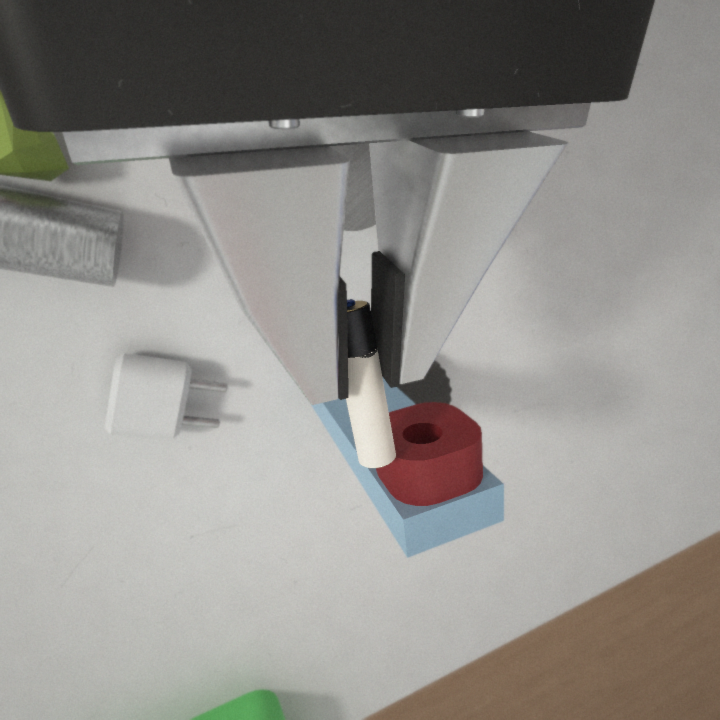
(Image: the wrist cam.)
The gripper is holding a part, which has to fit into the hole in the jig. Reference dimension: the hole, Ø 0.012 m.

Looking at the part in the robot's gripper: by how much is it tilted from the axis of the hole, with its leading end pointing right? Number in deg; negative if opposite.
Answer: +3

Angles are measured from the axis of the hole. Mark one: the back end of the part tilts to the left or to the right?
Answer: left

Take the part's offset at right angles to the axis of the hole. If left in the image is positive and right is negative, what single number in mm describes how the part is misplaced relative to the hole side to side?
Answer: +13.6 mm

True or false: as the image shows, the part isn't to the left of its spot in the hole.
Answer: False

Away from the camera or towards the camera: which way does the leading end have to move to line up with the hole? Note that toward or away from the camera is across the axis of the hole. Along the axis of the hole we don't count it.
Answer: away

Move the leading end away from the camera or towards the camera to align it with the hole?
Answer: away

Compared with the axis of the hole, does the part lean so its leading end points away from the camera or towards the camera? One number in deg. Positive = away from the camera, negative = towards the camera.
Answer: -2
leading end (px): [377, 458]
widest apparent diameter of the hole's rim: 40 px
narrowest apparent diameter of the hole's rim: 21 px
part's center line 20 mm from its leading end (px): [365, 393]
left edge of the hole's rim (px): [402, 434]
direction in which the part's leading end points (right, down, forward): [0.18, 0.93, 0.33]
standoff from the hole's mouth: 0.5 mm
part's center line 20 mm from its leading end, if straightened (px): [369, 394]
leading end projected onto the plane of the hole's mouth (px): [377, 459]
